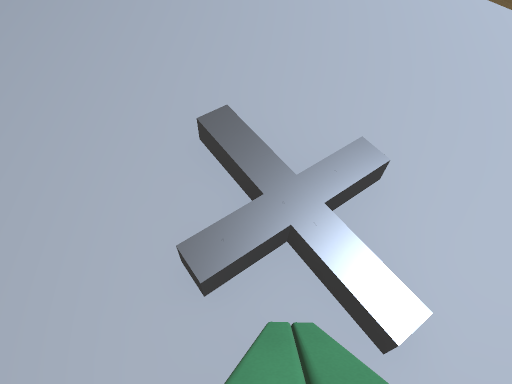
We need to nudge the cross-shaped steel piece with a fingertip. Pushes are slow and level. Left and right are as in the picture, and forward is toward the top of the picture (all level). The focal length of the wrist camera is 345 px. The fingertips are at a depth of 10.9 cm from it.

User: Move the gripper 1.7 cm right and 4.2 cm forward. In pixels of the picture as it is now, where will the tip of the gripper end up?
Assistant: (328, 218)

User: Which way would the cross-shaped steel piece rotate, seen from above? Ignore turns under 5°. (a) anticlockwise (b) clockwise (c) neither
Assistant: a

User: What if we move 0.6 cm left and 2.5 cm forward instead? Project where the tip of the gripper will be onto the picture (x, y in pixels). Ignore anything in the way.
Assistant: (270, 259)
